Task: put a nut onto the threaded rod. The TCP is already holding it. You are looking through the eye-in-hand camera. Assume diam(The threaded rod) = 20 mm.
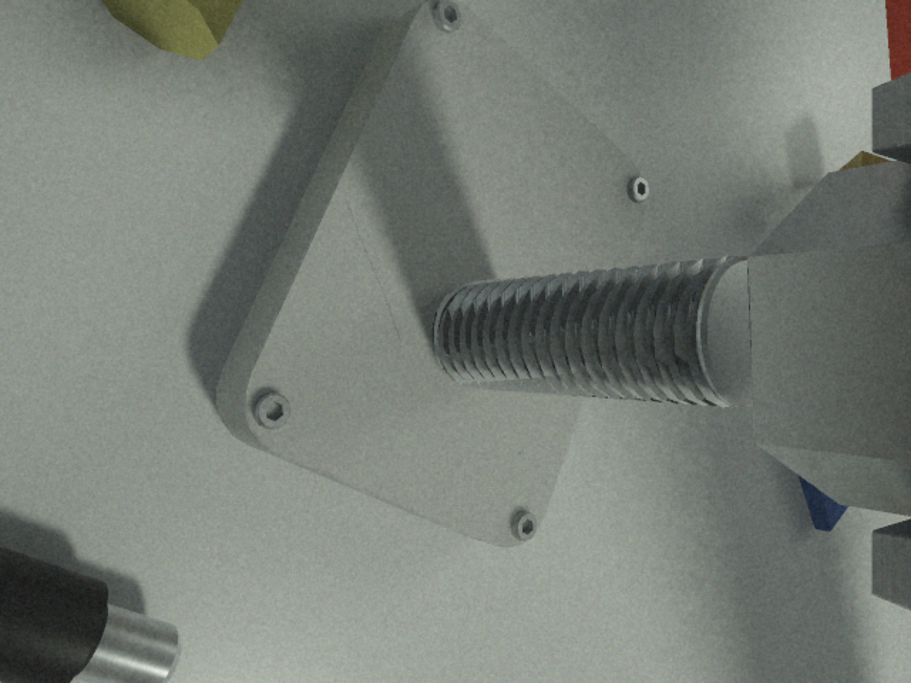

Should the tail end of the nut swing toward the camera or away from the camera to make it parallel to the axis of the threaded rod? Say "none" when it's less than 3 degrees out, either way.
none
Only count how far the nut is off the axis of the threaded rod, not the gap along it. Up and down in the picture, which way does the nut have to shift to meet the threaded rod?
Up
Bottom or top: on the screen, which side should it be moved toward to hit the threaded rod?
top
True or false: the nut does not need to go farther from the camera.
False
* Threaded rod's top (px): (750, 331)
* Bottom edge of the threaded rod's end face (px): (750, 403)
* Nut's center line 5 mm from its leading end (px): (877, 339)
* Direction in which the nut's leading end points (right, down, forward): [-0.60, 0.00, 0.80]
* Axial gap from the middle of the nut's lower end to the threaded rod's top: 12.0 mm
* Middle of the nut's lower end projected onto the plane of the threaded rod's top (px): (735, 340)
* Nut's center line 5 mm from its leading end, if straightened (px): (877, 339)
